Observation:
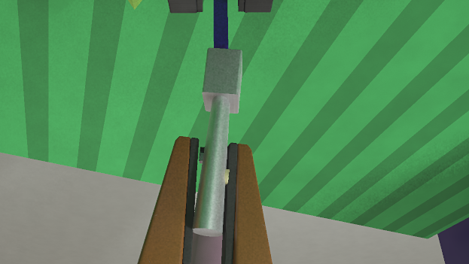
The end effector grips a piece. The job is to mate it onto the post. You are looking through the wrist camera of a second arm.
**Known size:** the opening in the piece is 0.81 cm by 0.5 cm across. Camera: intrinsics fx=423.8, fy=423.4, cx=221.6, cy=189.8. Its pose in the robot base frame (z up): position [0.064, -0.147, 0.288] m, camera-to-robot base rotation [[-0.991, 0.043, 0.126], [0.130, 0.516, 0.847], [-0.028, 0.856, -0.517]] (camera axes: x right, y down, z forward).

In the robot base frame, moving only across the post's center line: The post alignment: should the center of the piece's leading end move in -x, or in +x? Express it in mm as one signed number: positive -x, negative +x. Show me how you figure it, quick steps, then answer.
Move right ≈ -1.4 mm, along [-0.99, 0.12, -0.04]
Move away from the camera ≈ 1.2 mm, along [0.12, 0.95, -0.29]
x: -1.4 × -0.99 + 1.2 × 0.12 = 1.5 mm
Final answer: -1.5
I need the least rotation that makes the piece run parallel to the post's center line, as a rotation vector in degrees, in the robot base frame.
[0, -6, 2]
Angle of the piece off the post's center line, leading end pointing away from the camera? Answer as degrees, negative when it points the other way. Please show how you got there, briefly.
Leading end at (225, 60)
50 mm back along its center line: (208, 222)
If it were straight, that would be at (228, 222)
The difference has a component of 0.6 px away from the camera
At about 0.62 px/mm, that's 0.6 / 0.62 = 1.0 mm
Its tail end leans asin(1.0 / 50) = 1° that way, so its leading end points toward the camera
Final answer: -1
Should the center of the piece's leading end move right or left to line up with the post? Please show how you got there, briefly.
Leading end at (225, 60), post at (221, 52)
Gap along the axis ≈ 3.4 mm
Pushed straight on, it lands at (225, 50)
Its miss has a component of 4.4 px right
Scale that way ≈ 3.26 px/mm
Offset = 4.4 / 3.26 = 1.3 mm
Final answer: Left
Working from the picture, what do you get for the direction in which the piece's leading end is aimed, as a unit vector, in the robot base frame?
[-0.11, -0.30, -0.95]
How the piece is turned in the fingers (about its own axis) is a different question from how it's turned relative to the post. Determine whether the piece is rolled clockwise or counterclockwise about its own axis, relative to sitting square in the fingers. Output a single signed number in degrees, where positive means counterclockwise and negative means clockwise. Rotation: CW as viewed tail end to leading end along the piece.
+15
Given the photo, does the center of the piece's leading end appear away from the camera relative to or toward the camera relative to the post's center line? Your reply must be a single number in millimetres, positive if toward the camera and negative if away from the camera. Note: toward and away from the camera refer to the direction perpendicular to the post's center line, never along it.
+1.2
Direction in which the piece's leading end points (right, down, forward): [0.10, -0.97, 0.22]
